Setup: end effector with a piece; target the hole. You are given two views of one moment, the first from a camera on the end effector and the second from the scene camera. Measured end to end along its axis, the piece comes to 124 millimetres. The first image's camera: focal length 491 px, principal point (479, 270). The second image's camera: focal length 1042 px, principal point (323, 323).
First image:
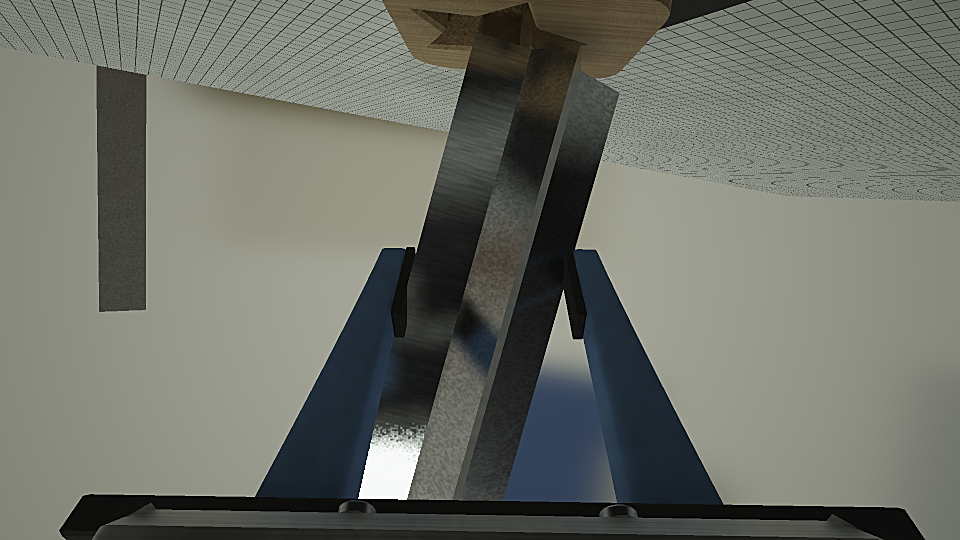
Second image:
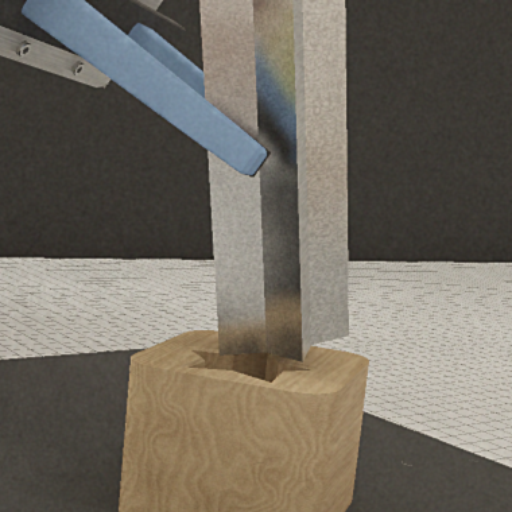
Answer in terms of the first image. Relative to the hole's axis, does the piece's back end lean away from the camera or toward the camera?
toward

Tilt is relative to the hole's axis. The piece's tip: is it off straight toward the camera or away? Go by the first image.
Away, by 5°.

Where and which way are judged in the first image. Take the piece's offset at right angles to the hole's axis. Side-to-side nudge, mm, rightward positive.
-13.2 mm

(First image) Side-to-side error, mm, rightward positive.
13.2 mm

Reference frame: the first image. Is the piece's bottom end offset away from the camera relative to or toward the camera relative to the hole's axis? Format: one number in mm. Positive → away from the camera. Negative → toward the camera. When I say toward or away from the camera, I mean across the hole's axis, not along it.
5.9

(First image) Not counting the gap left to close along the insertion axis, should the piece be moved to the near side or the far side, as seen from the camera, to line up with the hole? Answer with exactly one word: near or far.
near

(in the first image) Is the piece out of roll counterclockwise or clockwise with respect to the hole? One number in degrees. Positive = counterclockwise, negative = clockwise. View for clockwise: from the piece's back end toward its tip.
0
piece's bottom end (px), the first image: (540, 70)
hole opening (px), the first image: (494, 36)
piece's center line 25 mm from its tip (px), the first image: (516, 160)
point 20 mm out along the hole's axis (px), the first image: (487, 116)
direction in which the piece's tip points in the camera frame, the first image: [0.27, -0.96, -0.04]
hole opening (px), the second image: (246, 361)
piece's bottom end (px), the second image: (278, 338)
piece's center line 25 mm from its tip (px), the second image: (275, 262)
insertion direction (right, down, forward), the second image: [-0.11, 0.98, 0.18]
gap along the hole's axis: 5.9 mm
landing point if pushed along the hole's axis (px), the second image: (276, 356)
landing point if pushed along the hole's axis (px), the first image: (543, 48)

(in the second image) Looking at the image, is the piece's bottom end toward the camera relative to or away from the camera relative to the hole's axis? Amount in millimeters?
11.2 mm away

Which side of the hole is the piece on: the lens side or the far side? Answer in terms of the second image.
the far side
